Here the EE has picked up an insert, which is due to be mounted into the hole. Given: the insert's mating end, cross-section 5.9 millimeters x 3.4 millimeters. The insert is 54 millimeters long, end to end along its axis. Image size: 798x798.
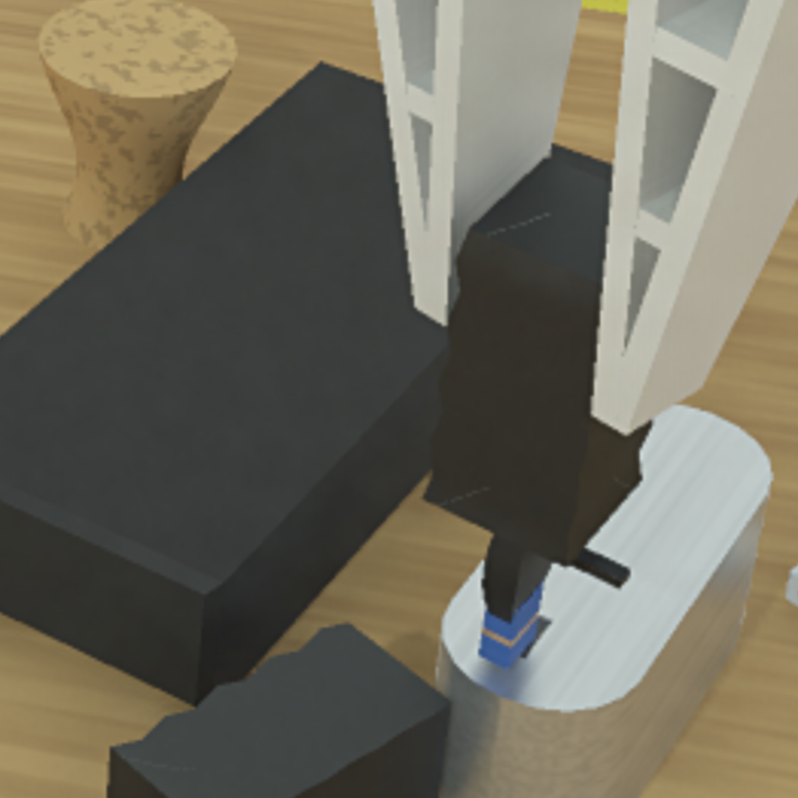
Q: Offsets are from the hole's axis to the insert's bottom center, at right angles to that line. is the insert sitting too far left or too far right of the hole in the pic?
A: too far left
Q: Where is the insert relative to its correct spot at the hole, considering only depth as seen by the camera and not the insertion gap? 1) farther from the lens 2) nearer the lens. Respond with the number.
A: 2
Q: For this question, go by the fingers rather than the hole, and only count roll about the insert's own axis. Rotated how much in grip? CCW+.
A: +11.9°
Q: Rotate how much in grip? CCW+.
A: -11.9°
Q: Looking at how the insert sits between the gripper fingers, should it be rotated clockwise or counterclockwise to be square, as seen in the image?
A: Clockwise
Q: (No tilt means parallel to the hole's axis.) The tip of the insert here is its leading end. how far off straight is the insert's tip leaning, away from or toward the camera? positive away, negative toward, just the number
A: +2.0°
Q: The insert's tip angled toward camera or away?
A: away
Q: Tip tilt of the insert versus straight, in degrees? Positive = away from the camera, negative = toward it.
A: +2.0°
